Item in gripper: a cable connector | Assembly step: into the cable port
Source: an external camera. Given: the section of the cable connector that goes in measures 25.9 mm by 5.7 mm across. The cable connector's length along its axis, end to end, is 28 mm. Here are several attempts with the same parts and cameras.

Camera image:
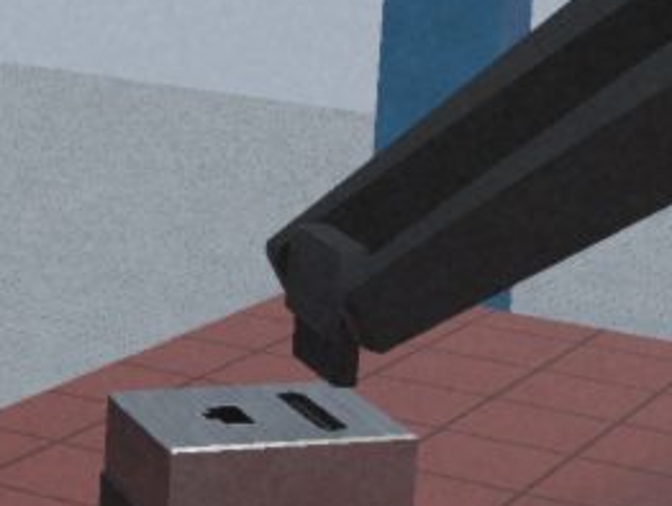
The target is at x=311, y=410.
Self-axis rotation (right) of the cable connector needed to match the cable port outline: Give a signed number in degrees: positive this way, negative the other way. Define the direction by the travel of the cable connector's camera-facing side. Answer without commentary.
+2.2
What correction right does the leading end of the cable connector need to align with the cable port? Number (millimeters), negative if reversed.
-2
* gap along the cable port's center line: 10 mm

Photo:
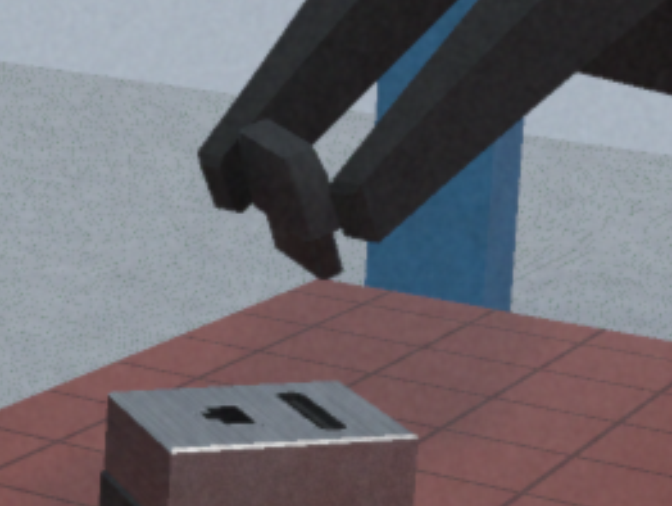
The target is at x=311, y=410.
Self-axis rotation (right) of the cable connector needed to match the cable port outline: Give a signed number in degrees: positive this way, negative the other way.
-0.7
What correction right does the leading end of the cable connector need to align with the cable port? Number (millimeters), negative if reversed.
+2
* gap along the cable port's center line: 31 mm

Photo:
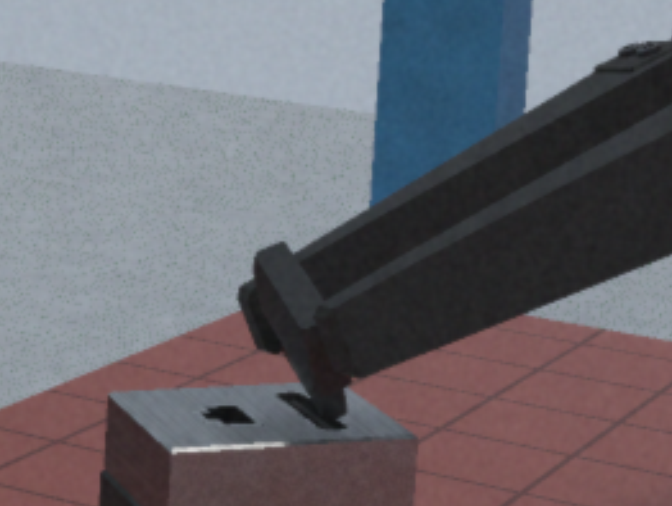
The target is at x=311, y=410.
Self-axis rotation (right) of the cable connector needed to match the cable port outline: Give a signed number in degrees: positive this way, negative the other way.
0.0
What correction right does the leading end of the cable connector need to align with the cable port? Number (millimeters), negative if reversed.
0
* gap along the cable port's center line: 7 mm

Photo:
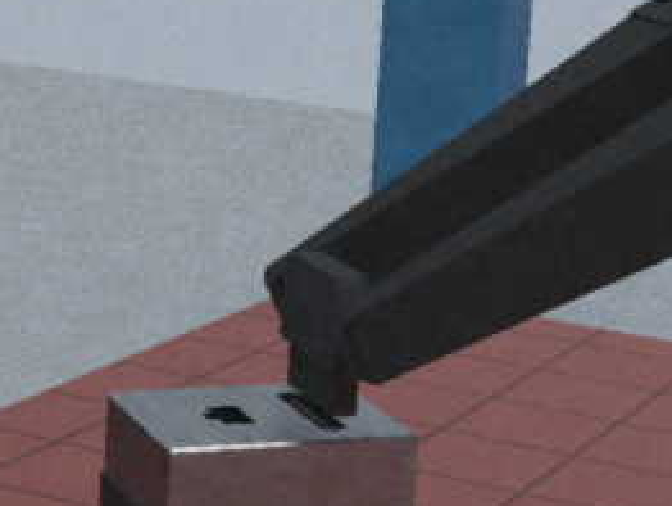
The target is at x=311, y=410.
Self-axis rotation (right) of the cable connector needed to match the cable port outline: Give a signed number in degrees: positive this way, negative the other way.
0.0
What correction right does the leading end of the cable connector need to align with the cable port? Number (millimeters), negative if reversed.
-2
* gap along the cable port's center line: 5 mm

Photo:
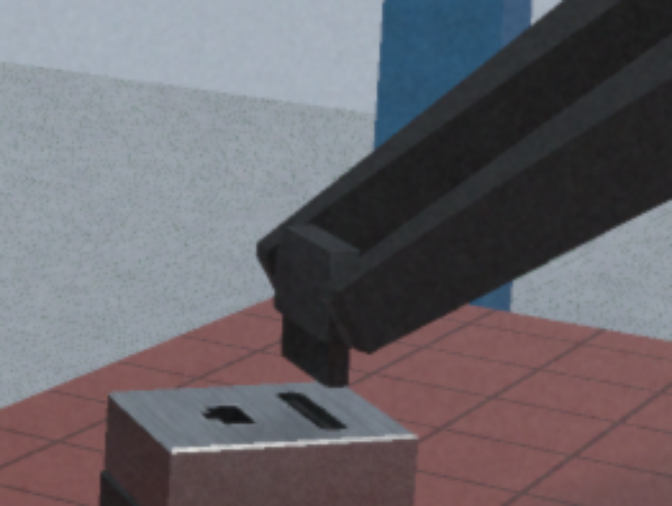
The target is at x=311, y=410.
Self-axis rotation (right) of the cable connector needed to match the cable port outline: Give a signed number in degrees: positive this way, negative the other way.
0.0
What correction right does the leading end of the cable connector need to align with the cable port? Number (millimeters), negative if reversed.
0
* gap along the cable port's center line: 9 mm

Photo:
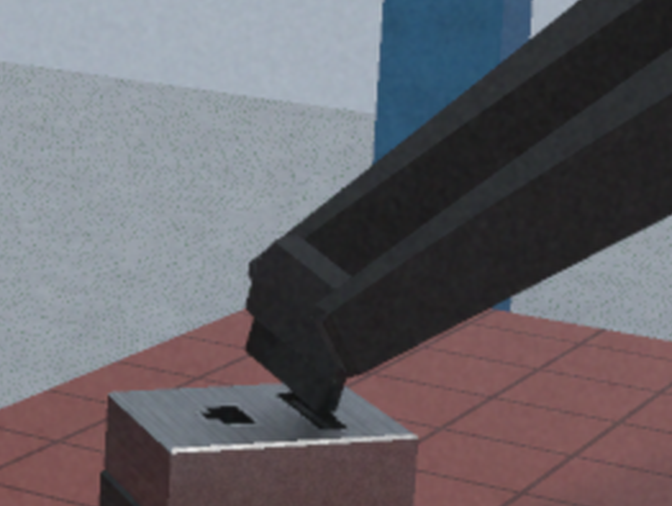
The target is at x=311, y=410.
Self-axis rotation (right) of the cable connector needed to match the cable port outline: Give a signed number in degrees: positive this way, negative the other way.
-22.9
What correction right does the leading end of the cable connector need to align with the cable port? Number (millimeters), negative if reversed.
+5
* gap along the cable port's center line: 4 mm

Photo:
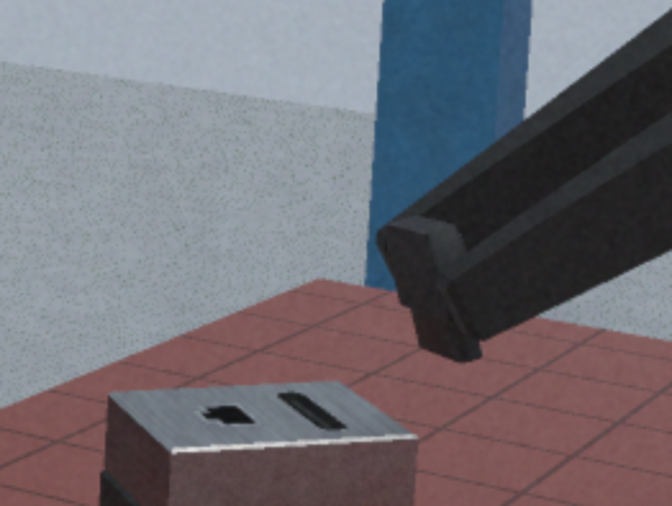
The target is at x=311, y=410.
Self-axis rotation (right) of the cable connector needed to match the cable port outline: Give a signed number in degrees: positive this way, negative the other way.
+4.5
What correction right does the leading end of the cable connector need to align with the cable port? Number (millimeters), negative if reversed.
-28
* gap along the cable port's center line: 12 mm

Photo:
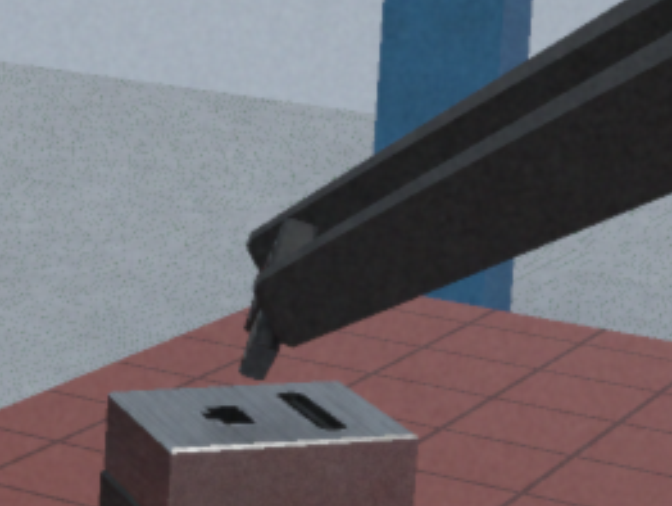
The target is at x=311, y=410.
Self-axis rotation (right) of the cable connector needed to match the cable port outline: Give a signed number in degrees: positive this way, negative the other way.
+19.5
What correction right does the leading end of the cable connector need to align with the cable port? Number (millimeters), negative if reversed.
+12
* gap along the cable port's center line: 11 mm
